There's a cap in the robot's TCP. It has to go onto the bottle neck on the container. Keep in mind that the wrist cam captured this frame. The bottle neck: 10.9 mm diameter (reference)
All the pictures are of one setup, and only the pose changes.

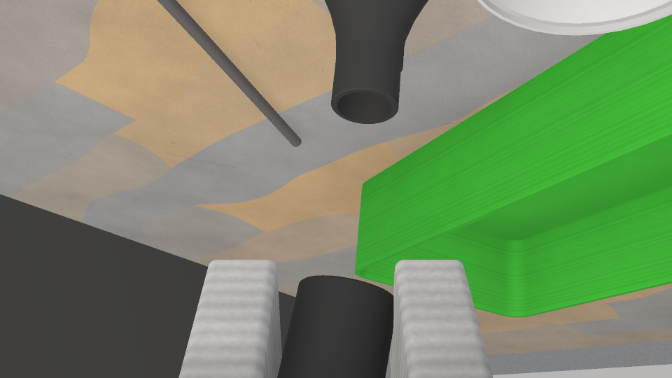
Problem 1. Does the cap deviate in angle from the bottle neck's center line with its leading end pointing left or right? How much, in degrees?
6 degrees right

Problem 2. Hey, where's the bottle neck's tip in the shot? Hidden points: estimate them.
[364, 107]

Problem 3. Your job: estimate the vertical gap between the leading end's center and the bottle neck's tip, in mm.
30

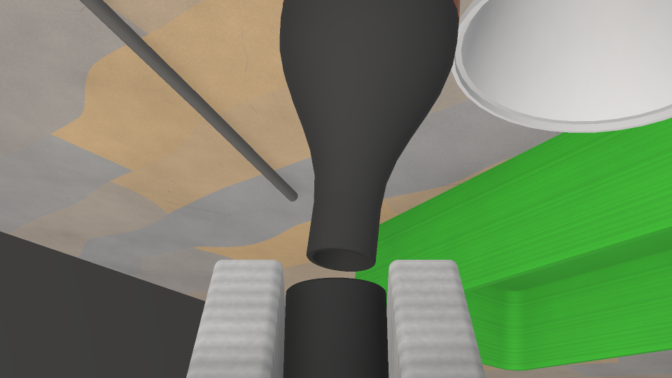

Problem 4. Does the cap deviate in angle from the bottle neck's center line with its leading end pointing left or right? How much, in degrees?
7 degrees left

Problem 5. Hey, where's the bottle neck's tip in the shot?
[340, 260]

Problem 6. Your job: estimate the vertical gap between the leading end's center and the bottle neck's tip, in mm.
6

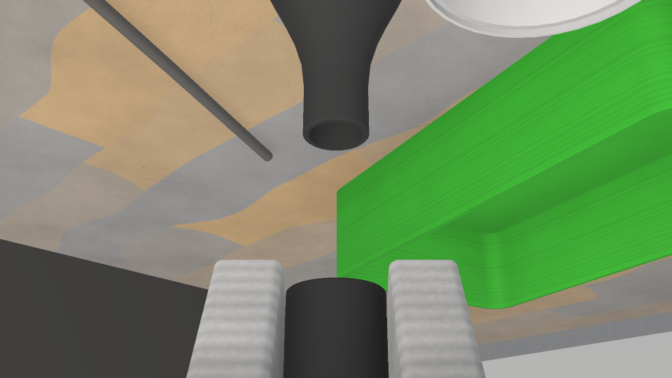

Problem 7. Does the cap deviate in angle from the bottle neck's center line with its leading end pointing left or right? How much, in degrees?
0 degrees

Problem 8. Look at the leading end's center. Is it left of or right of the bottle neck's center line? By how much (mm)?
0 mm

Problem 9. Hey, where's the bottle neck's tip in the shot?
[336, 135]

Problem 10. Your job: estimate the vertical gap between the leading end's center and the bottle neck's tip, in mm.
26

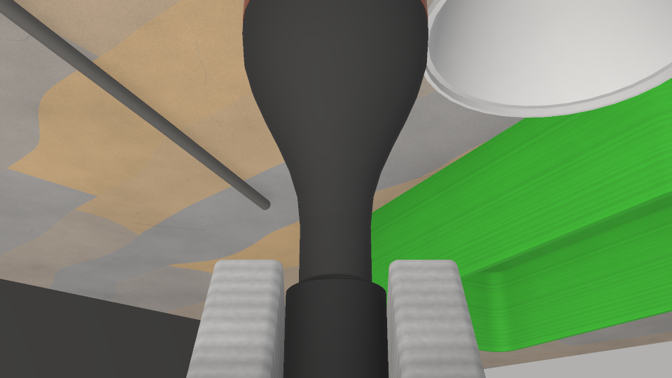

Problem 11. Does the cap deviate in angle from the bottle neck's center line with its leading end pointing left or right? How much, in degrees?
0 degrees

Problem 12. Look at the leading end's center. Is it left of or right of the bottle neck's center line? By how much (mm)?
0 mm

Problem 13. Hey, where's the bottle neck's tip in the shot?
[335, 285]

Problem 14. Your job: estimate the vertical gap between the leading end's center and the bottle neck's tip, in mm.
1

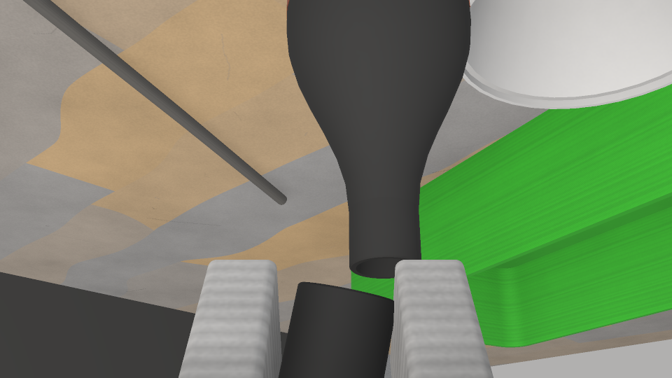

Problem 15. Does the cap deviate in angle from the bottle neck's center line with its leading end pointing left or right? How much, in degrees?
12 degrees right

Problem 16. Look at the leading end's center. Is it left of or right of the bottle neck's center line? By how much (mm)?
6 mm left

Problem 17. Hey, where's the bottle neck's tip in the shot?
[385, 268]

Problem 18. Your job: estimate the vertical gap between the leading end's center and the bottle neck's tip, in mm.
4

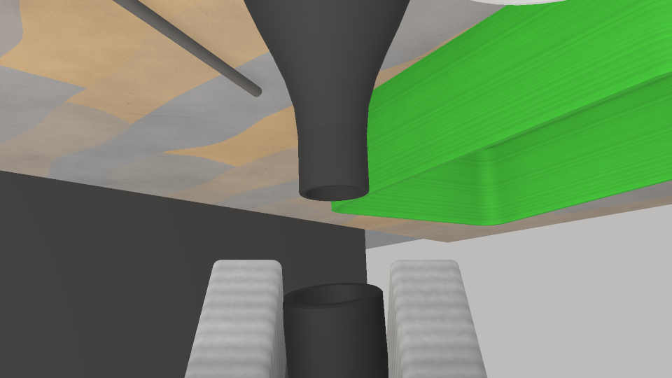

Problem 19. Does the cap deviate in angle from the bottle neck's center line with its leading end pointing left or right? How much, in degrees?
3 degrees left

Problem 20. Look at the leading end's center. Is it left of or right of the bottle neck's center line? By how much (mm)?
1 mm left

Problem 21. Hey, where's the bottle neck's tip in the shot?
[334, 193]

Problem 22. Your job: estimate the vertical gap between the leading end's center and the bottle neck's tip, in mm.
16
